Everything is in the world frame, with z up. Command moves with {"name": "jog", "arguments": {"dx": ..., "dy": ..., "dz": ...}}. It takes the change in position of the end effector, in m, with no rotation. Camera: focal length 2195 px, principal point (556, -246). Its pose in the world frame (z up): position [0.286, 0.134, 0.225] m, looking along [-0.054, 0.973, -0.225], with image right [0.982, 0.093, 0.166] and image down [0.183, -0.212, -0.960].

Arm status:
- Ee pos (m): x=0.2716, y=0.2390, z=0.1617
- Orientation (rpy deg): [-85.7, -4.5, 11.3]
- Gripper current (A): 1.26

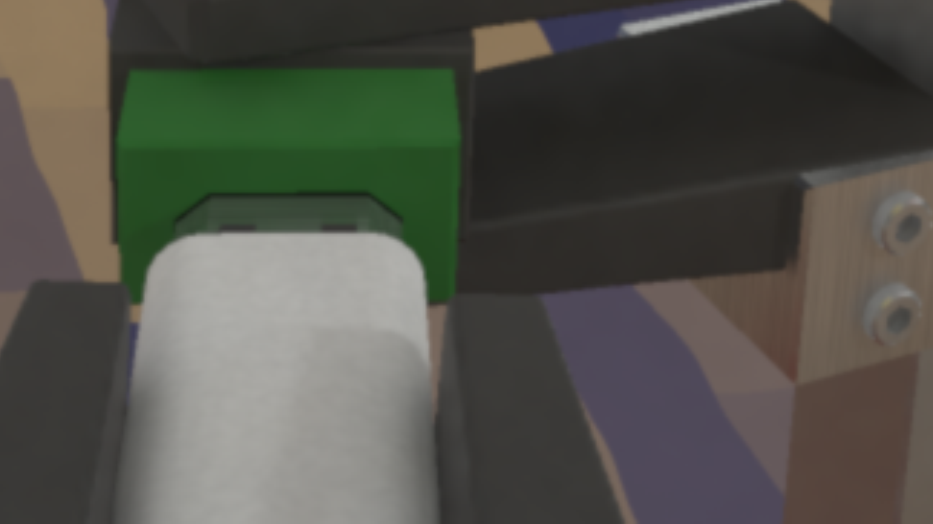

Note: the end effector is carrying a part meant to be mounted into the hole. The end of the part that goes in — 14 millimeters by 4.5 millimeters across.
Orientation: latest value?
[-85.7, -4.5, 11.3]
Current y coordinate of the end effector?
0.2390
